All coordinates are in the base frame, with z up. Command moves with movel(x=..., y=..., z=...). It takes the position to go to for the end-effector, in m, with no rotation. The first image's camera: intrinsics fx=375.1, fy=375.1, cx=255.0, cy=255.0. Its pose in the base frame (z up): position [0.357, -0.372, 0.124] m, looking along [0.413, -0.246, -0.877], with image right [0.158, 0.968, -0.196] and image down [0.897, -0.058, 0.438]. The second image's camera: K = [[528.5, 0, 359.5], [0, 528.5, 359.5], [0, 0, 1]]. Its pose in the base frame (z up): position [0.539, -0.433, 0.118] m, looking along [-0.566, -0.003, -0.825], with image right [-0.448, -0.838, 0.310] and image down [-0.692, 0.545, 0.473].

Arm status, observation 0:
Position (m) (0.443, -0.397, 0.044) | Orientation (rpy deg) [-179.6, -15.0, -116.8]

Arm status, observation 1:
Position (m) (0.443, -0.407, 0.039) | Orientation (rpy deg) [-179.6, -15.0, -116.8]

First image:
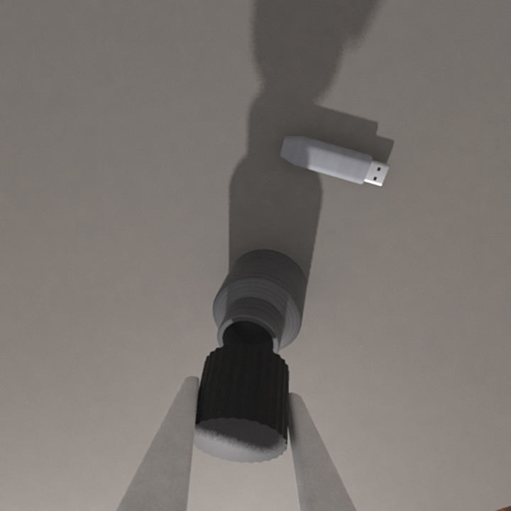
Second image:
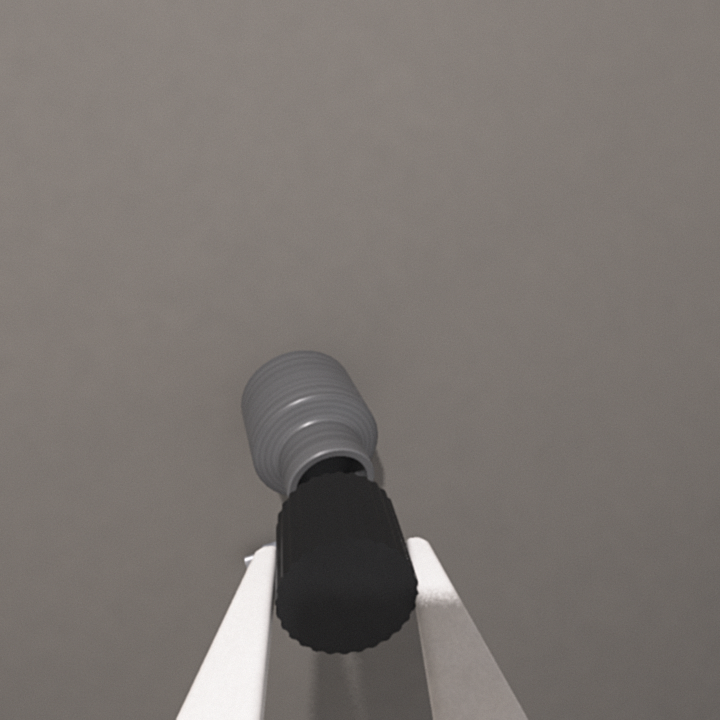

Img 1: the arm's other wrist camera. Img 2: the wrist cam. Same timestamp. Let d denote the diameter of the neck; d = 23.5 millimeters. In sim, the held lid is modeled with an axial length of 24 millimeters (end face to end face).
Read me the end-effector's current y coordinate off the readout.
-0.407
